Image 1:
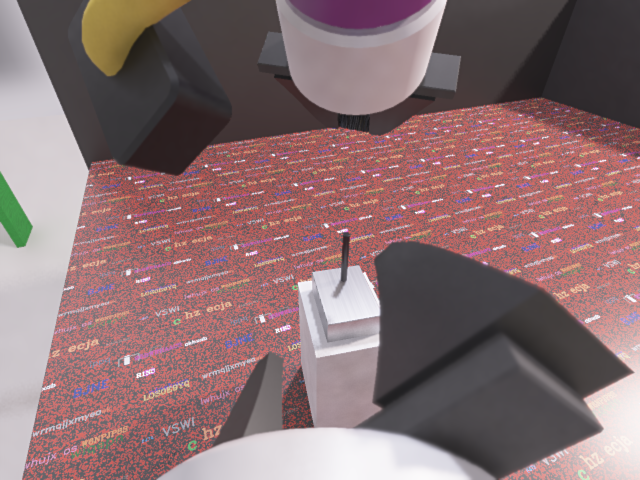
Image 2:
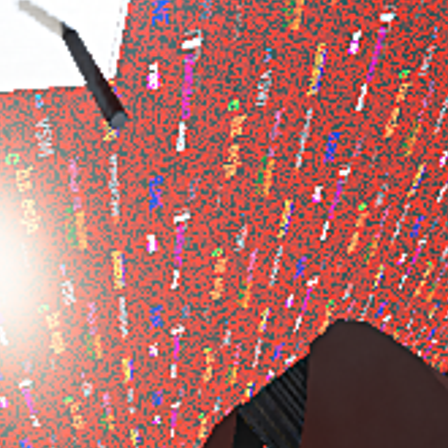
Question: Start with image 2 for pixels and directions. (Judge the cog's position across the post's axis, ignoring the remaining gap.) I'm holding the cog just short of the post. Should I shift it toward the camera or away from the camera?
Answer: I should shift it toward the camera.
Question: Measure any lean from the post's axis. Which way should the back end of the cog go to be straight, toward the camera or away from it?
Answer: Toward the camera, by 20°.
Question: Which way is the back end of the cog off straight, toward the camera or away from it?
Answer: Away from the camera, by 20°.
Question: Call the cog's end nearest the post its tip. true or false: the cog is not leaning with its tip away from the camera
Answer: true
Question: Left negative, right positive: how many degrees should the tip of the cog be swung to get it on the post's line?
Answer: 6°
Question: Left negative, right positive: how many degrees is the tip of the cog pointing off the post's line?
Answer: -6°
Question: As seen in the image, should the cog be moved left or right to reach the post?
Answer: Left
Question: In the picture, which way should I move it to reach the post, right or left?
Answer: left
